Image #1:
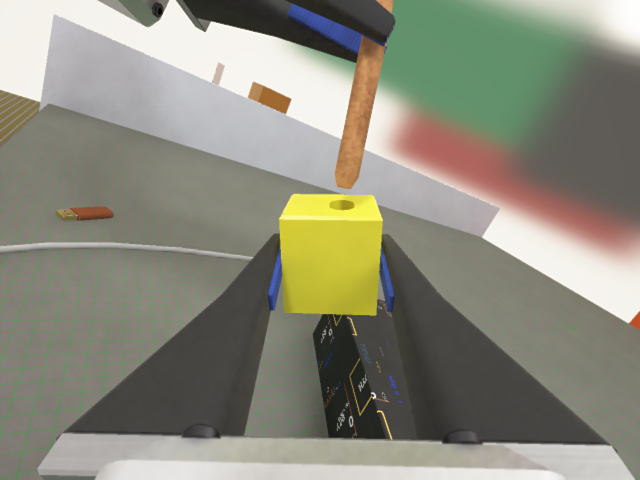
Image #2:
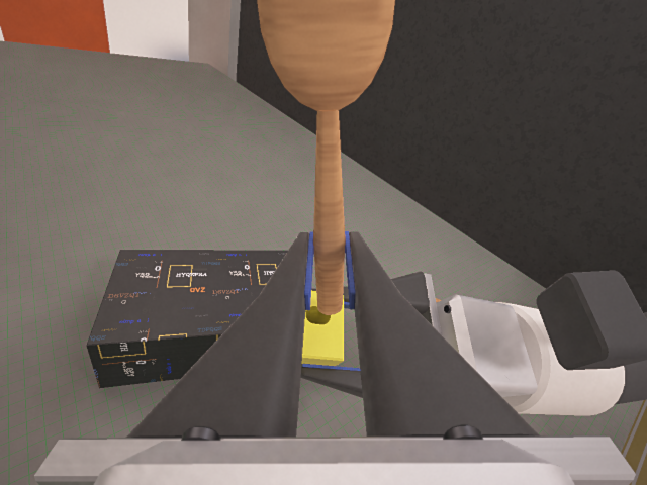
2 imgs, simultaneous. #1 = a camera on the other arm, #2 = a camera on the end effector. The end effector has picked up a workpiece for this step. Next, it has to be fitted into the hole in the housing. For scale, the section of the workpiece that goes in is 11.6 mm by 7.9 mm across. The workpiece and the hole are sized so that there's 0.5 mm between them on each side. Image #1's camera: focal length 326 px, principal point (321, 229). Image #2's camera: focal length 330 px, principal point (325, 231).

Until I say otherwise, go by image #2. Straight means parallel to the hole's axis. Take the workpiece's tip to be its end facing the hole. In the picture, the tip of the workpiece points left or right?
right
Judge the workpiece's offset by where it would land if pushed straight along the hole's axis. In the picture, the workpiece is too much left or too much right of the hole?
Too much right
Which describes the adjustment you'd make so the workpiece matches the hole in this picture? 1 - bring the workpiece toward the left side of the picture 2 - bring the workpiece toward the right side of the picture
1
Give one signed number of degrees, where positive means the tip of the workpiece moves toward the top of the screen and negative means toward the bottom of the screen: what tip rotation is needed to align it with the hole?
11
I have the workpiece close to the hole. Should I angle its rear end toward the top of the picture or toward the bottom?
Bottom
